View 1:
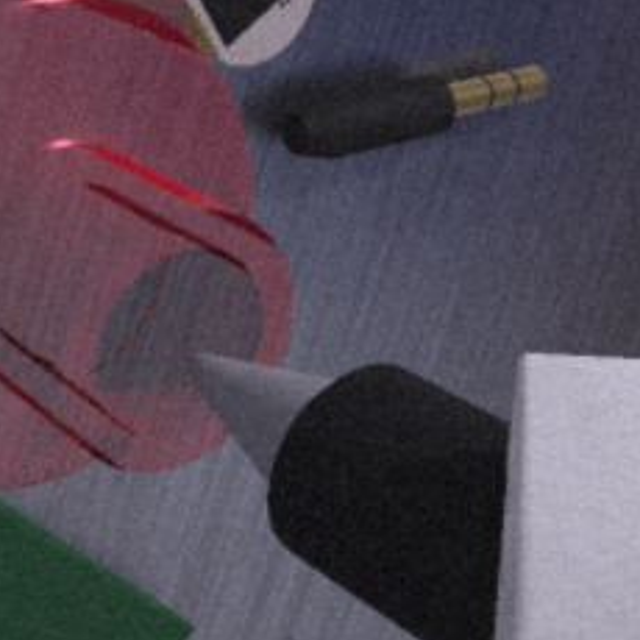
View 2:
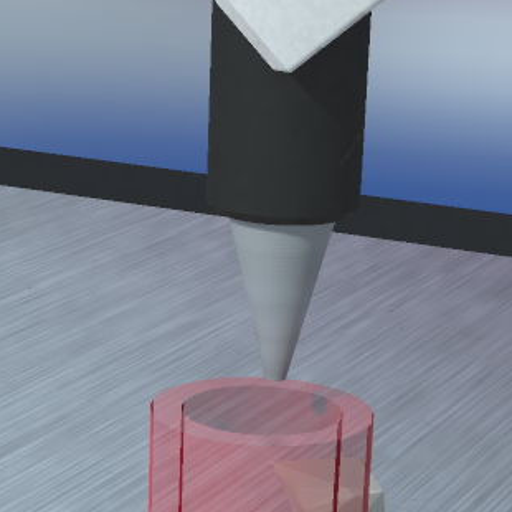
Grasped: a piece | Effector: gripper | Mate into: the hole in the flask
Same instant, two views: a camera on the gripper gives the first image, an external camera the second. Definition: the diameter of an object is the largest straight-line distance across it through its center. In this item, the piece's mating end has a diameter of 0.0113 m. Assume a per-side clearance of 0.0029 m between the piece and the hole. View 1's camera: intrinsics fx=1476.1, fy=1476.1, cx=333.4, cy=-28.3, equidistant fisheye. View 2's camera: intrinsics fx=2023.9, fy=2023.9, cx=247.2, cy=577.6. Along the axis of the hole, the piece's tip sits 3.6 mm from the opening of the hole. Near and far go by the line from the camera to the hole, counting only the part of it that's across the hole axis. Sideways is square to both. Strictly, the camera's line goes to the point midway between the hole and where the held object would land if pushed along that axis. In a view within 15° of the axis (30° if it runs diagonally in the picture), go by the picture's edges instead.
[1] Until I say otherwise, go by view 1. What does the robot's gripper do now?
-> It's lined up and straight, so slide it straight in.
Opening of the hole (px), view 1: [182, 344]
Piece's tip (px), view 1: [195, 365]
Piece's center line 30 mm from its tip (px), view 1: [463, 529]
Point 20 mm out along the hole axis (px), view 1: [342, 444]
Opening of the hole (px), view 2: [262, 409]
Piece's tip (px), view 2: [275, 378]
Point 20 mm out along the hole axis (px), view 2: [270, 224]
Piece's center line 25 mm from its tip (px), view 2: [285, 140]
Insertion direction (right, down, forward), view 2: [-0.04, 0.92, 0.38]
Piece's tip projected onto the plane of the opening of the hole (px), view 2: [273, 410]
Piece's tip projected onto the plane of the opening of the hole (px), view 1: [170, 348]
